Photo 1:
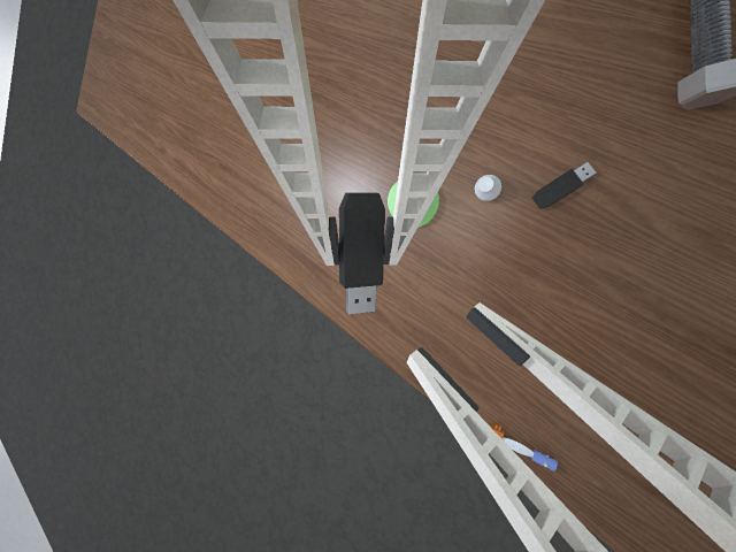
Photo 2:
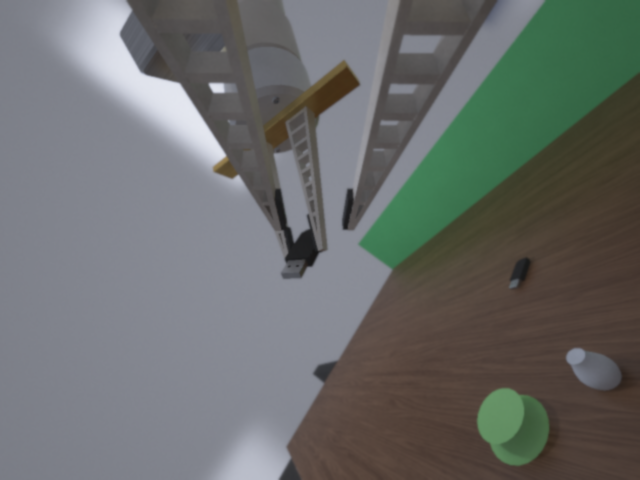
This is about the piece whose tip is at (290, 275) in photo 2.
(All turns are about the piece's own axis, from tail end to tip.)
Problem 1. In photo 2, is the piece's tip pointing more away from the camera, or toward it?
toward
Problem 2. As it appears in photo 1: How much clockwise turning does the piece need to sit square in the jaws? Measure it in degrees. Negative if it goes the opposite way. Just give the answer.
18.4
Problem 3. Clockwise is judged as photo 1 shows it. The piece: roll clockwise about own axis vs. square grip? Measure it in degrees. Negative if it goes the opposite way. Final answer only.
-18.4
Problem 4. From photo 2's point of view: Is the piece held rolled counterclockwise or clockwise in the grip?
clockwise
